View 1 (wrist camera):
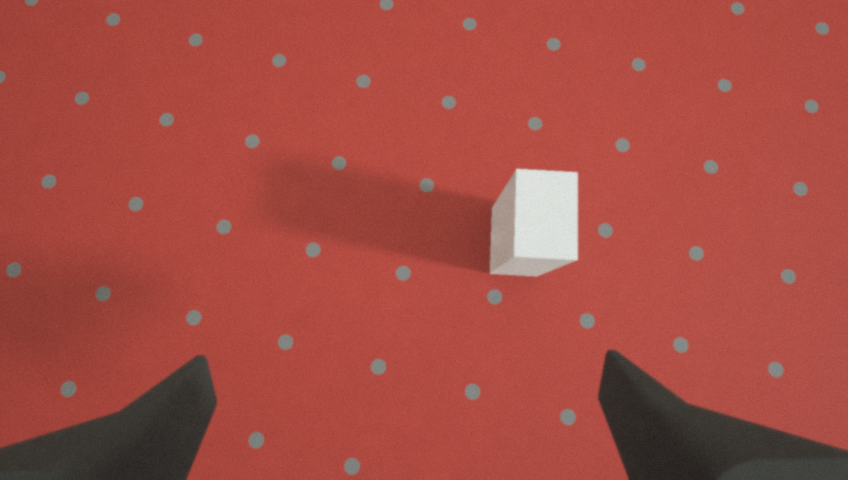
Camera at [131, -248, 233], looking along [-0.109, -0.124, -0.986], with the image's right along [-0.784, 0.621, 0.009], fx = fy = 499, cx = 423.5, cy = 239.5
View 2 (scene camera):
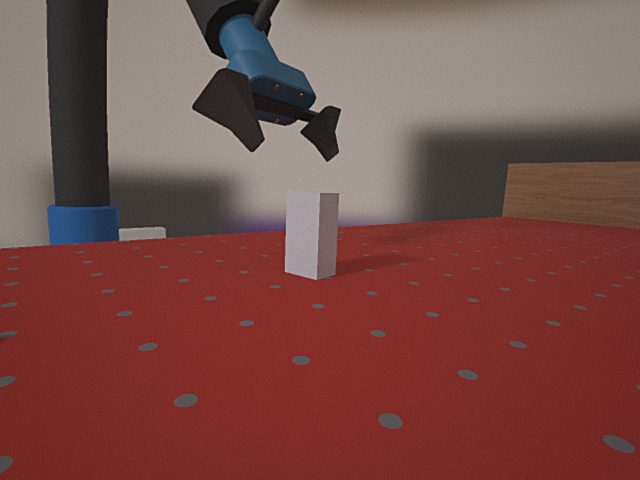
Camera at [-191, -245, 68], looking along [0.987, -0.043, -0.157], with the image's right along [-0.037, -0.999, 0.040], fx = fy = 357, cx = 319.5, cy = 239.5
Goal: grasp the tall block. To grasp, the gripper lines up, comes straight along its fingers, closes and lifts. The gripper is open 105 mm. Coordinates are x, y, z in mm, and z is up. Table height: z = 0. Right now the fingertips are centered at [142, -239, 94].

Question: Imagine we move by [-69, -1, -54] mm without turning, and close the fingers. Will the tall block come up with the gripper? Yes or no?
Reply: Yes

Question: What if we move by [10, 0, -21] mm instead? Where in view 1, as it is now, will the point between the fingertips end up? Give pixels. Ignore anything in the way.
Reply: [384, 392]
